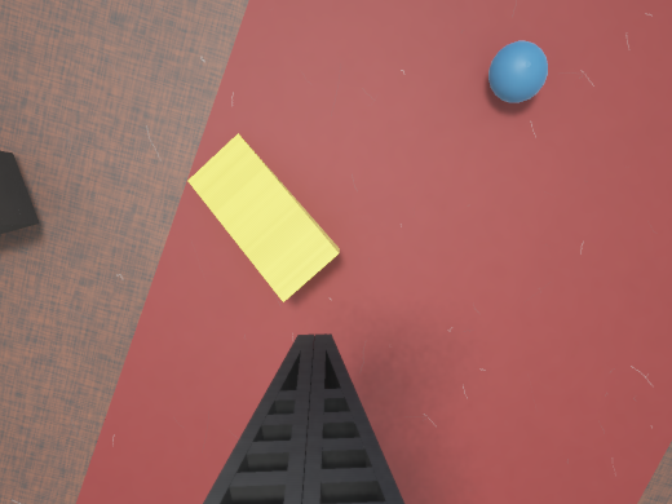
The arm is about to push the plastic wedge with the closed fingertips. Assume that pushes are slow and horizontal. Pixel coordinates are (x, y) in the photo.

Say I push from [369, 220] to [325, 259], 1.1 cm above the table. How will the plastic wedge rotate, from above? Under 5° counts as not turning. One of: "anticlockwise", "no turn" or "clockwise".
clockwise
